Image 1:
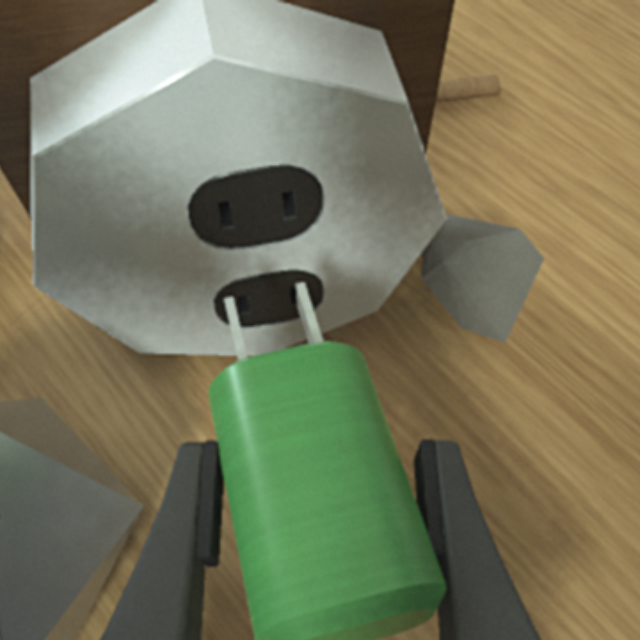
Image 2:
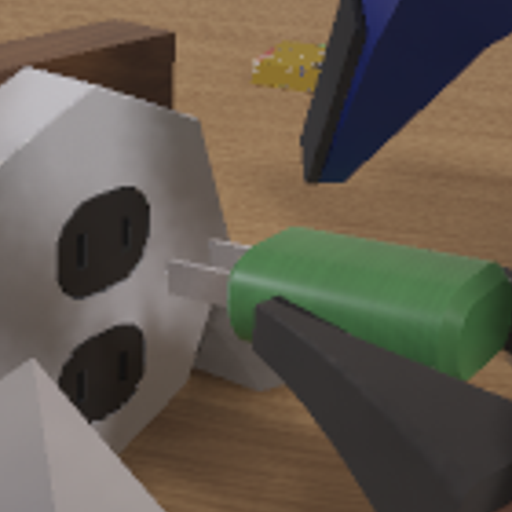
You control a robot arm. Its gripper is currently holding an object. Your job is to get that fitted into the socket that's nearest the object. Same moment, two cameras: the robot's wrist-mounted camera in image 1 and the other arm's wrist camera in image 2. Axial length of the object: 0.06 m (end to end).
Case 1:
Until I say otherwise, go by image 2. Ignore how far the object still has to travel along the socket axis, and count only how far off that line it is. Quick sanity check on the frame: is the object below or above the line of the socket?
Above
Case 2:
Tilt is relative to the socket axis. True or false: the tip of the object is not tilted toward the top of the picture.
True
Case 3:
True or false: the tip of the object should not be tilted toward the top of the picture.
False
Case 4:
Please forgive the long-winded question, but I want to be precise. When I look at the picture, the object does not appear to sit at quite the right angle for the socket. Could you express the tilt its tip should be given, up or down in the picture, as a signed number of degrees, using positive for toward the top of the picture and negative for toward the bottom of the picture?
+7.0°
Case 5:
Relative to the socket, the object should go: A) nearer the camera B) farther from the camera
B
